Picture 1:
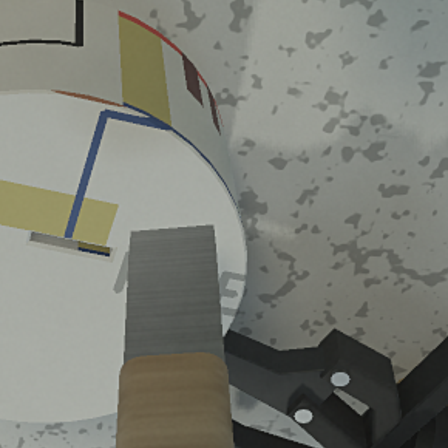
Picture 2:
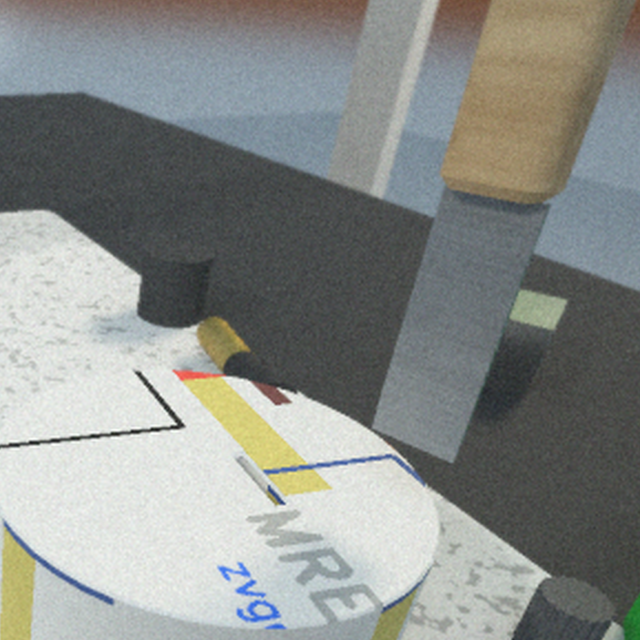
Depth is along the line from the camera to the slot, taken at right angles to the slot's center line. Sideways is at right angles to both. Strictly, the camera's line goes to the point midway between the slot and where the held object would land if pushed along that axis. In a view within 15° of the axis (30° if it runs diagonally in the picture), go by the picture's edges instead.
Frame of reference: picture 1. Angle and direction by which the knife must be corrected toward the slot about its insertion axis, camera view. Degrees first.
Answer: 22° clockwise

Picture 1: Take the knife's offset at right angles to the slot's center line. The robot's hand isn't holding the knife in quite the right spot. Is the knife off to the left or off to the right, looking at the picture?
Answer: It's off to the right.

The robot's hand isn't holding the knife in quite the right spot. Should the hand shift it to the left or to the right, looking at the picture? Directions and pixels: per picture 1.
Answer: It should shift it to the left.

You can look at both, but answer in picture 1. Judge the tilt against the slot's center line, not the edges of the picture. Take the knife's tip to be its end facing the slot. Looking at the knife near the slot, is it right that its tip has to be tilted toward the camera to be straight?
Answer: Yes

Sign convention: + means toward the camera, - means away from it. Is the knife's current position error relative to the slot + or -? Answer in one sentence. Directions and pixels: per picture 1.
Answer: The error is +.

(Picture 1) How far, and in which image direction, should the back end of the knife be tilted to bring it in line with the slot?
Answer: 3° to the right

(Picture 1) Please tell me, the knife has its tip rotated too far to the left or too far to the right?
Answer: Too far to the right.
